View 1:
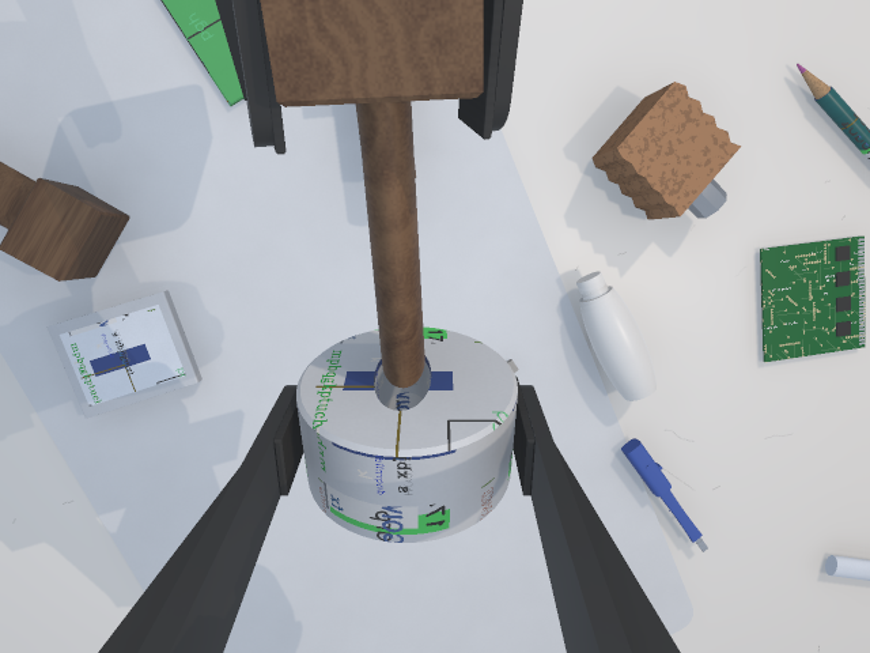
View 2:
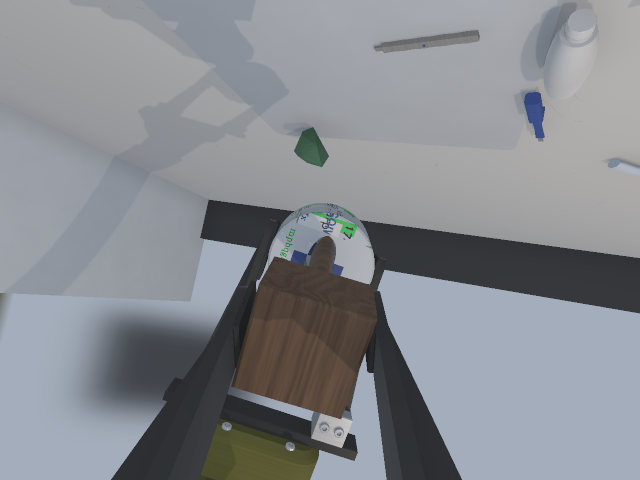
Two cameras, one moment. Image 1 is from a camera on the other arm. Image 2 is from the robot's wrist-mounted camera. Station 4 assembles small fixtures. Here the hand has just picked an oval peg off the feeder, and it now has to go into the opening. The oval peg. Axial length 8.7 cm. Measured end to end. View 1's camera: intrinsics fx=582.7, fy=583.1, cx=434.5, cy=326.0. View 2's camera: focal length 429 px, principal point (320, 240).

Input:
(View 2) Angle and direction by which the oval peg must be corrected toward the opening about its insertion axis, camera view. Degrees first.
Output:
3° clockwise

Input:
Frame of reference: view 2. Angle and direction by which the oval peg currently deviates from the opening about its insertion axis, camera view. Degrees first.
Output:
3° counterclockwise

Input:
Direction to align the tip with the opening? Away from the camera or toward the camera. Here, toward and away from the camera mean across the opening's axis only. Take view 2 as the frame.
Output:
away

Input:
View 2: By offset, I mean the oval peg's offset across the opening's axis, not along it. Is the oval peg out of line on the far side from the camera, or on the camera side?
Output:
On the camera side, 2.6 mm.

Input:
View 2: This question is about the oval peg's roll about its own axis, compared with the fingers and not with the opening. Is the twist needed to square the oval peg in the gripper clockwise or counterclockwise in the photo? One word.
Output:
counterclockwise

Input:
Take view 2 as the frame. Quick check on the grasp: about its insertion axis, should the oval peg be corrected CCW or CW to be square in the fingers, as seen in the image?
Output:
CCW

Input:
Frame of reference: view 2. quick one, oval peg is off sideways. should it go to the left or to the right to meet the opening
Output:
to the left

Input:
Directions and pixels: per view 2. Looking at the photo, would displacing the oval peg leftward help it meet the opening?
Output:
Yes

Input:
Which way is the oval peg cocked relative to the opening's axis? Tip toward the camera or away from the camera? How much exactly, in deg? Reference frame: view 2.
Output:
0°

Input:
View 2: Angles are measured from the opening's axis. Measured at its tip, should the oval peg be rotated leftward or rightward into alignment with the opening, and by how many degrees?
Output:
Leftward, 2°

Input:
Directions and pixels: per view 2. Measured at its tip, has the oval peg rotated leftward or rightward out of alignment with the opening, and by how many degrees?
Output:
Rightward, 2°

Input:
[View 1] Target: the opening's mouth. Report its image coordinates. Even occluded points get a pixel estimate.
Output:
(402, 375)

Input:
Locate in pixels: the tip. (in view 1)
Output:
(403, 358)

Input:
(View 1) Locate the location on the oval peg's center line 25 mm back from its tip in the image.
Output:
(396, 262)

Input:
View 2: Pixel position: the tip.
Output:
(321, 259)

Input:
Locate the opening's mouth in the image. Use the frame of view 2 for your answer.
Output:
(319, 262)

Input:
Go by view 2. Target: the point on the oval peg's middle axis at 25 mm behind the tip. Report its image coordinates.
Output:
(317, 277)

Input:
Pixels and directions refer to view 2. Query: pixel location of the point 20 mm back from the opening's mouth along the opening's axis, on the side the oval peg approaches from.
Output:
(318, 276)

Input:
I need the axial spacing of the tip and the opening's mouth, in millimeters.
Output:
2.9

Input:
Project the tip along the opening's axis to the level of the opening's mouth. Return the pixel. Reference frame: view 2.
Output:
(321, 257)

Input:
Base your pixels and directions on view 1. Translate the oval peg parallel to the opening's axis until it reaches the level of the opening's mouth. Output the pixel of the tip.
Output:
(403, 369)

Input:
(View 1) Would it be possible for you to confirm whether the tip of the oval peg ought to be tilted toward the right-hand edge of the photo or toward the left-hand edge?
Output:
It ought to be tilted toward the left-hand edge.

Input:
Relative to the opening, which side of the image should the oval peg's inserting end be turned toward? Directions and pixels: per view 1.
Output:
Left
